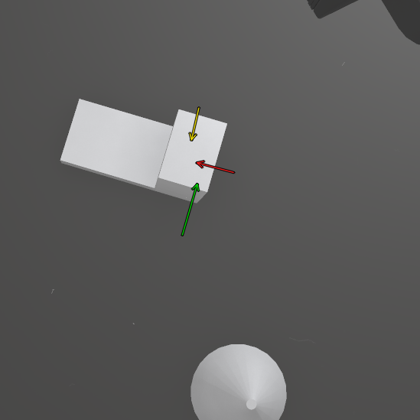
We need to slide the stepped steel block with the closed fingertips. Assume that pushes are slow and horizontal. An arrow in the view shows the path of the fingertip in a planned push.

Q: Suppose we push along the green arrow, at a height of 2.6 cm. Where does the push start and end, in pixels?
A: From (182, 235) to (197, 184)

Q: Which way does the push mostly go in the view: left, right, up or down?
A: up

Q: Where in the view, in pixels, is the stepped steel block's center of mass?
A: (165, 154)

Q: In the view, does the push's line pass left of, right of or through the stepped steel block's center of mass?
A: Right of it

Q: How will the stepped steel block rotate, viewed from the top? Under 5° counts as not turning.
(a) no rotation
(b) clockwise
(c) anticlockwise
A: c
